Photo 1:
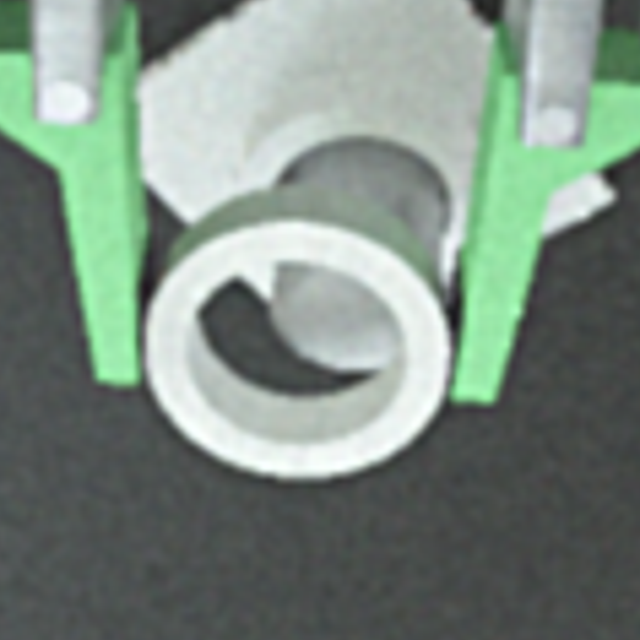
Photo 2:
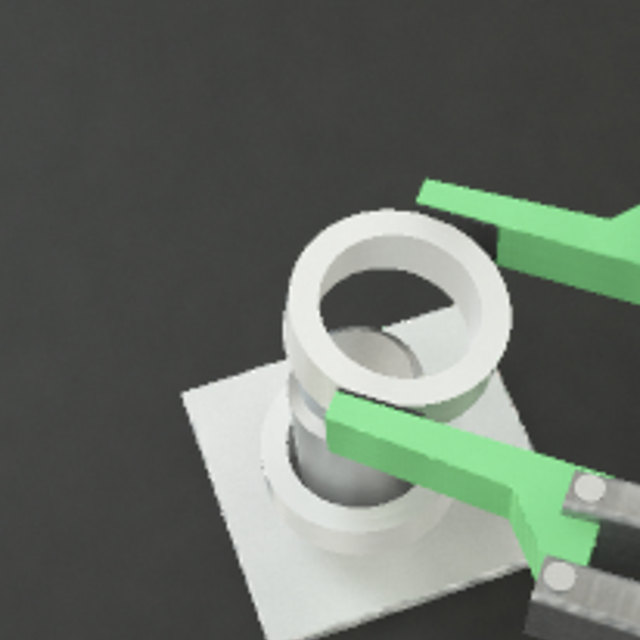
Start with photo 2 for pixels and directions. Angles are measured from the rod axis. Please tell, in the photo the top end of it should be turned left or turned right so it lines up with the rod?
left

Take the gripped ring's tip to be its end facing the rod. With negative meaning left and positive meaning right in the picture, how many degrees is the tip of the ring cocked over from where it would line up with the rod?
-10°

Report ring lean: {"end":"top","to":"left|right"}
{"end":"top","to":"right"}

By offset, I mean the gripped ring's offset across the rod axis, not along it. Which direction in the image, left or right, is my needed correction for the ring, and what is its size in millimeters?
Left, 6.3 mm

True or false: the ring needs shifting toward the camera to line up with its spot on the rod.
True

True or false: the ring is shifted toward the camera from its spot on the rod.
False

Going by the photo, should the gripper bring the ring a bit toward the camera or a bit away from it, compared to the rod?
A bit toward the camera, 5.6 mm.

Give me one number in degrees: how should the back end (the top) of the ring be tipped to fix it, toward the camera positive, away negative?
-2°

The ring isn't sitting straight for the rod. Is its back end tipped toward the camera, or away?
Toward

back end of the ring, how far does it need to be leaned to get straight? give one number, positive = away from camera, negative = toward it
+2°
